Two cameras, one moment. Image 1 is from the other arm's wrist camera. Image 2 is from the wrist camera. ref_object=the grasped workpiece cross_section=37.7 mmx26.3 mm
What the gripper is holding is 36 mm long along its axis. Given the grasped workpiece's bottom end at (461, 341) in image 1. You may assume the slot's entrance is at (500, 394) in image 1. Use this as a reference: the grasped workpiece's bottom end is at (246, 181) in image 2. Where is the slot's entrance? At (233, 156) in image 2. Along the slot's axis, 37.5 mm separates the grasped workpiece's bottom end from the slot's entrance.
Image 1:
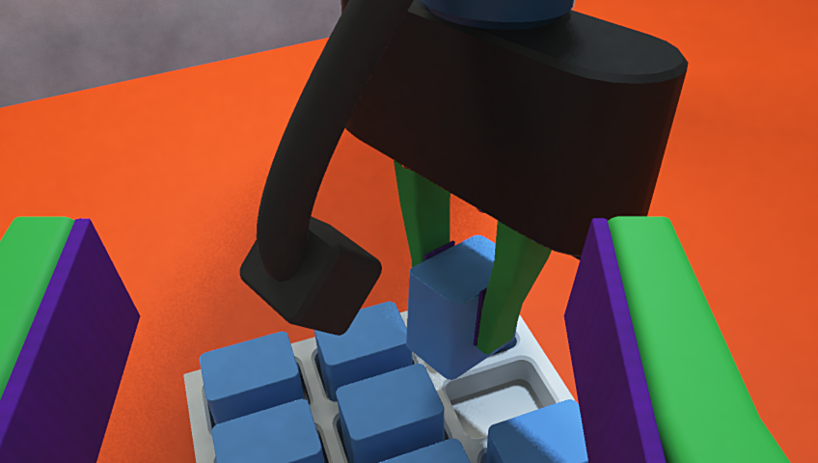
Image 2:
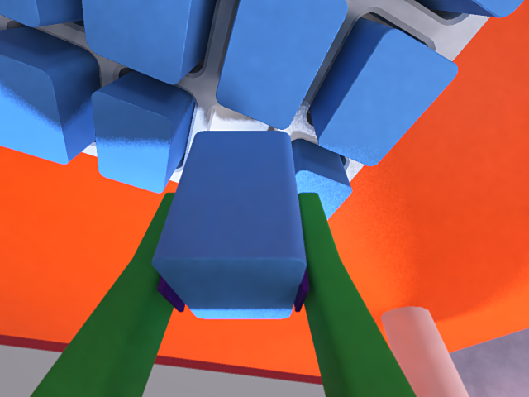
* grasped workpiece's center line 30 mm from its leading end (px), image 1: (467, 280)
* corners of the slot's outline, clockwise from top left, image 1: (441, 382), (528, 354), (561, 408), (469, 439)
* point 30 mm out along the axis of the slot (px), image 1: (504, 349)
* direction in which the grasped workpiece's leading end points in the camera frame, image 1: [-0.04, 0.82, 0.57]
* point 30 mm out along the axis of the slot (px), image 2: (222, 197)
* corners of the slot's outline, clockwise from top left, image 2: (213, 103), (280, 130), (248, 195), (194, 177)
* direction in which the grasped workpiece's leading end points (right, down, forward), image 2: [0.00, -0.76, 0.65]
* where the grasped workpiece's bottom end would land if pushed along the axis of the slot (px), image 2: (254, 129)
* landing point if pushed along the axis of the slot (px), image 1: (459, 398)
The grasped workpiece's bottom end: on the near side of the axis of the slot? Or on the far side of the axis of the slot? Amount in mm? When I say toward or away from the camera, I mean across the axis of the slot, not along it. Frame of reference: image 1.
near side, 4 mm
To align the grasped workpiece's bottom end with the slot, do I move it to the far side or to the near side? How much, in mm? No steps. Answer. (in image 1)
far side, 4 mm
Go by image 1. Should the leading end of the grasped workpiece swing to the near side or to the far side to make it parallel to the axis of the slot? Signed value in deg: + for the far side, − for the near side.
7
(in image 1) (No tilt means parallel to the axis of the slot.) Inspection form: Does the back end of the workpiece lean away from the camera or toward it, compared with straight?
The back end leans 7° away from the camera.
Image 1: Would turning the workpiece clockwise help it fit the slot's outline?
Yes.
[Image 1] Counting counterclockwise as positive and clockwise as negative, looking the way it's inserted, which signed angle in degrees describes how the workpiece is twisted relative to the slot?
22°
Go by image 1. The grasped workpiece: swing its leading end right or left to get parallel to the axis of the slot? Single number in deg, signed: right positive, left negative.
3
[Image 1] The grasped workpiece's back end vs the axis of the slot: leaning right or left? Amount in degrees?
right, 3°
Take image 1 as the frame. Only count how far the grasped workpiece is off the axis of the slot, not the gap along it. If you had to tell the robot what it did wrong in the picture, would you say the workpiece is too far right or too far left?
I'd say it's too far left.
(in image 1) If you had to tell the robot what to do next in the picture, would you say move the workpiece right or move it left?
I'd say move it right.
